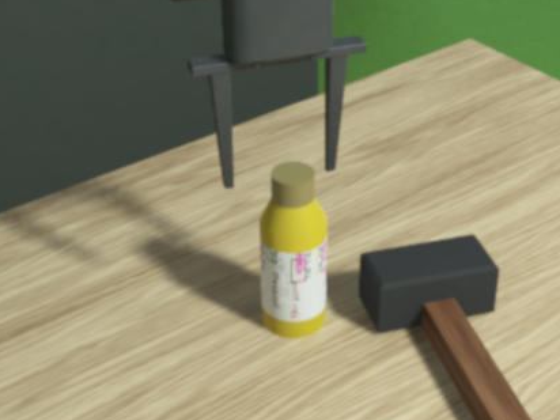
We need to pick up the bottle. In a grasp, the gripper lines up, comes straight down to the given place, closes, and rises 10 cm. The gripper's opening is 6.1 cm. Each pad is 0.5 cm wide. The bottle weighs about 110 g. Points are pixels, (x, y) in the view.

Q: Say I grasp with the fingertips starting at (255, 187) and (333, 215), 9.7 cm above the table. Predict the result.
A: It's held firmly, and lifts cleanly.
